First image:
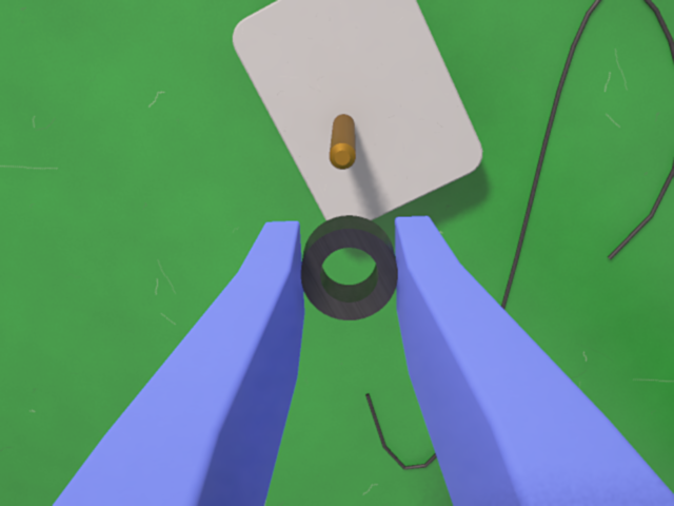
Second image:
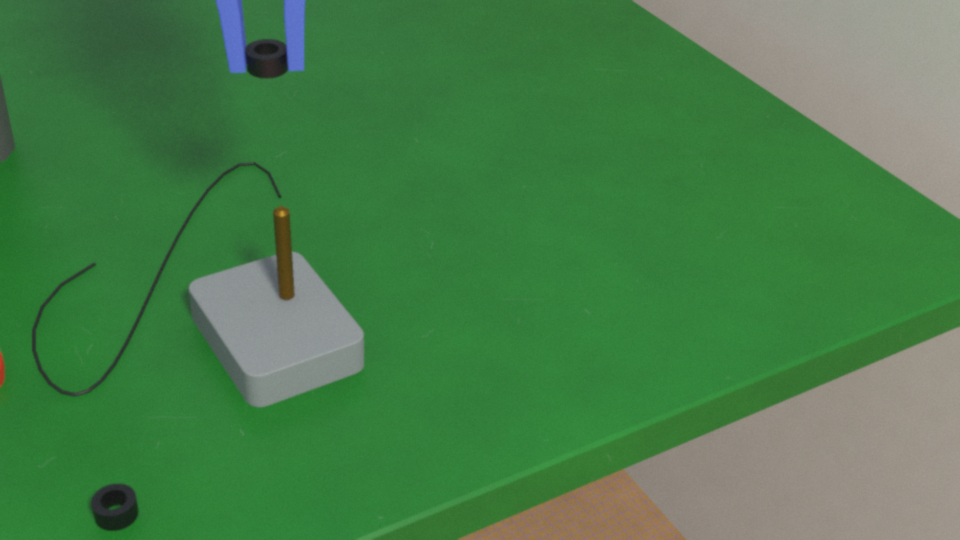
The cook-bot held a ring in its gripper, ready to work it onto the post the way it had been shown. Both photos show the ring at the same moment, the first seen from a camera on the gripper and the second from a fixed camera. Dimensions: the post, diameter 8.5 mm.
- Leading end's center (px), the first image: x=348, y=259
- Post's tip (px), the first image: x=342, y=157
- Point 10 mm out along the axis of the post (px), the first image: x=342, y=165
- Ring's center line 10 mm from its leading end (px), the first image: x=349, y=274
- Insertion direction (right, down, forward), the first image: [0.02, -0.34, 0.94]
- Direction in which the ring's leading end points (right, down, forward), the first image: [0.00, -0.31, 0.95]
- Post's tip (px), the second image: x=281, y=208
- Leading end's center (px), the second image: x=267, y=68
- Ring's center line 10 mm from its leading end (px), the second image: x=266, y=49
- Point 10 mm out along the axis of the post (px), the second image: x=279, y=192
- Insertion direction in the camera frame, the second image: [-0.04, 0.79, 0.61]
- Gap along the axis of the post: 77.8 mm
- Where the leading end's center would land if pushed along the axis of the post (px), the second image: x=277, y=203
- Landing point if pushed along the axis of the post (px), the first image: x=349, y=173
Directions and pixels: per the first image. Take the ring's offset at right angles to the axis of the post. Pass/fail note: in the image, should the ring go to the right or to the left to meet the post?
To the left
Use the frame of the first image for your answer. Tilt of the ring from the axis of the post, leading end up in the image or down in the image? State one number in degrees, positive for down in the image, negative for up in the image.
2
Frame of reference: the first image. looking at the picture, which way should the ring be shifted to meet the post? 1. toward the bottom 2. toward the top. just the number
2
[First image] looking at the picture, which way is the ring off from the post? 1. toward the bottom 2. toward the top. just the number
1
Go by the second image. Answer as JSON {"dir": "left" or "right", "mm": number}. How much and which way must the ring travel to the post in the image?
{"dir": "right", "mm": 1.7}
